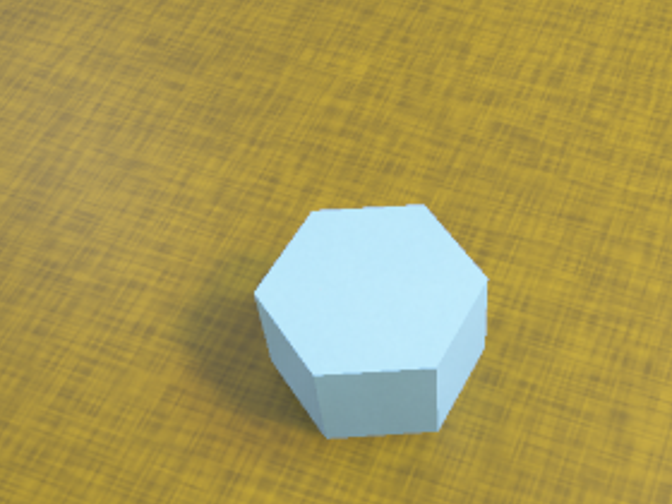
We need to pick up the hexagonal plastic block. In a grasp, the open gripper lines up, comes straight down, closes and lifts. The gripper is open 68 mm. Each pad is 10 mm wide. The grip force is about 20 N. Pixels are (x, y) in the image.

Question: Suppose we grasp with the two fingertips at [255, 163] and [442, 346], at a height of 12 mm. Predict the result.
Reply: A finger hits the hexagonal plastic block on the way in.
